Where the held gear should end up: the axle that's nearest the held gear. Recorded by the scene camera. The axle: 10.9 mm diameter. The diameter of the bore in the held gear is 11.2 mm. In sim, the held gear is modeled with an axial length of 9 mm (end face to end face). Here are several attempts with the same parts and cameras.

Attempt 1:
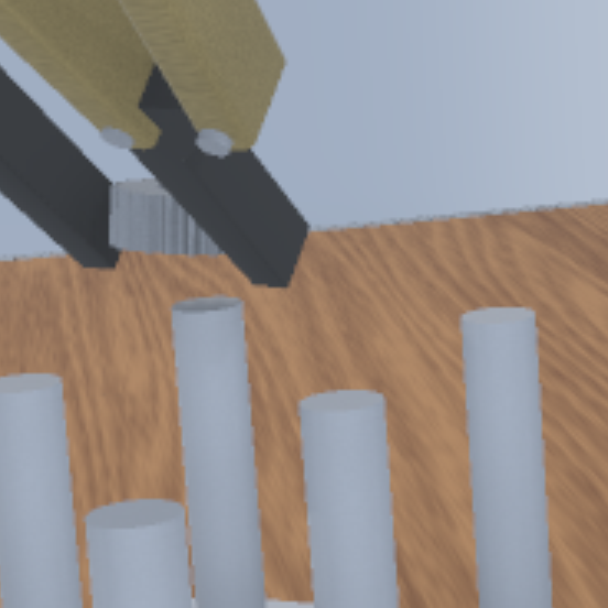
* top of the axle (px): (206, 304)
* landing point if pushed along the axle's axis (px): (198, 309)
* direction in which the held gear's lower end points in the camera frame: [-0.03, 0.99, 0.12]

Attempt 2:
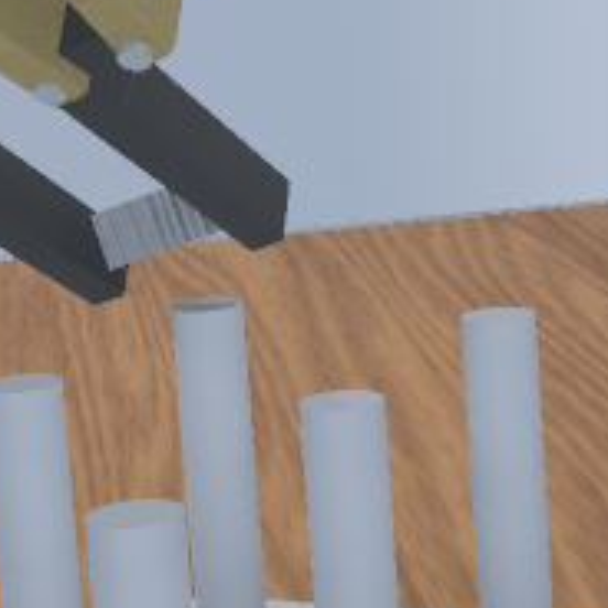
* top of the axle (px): (206, 304)
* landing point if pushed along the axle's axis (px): (194, 309)
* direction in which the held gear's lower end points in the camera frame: [0.34, 0.94, 0.03]
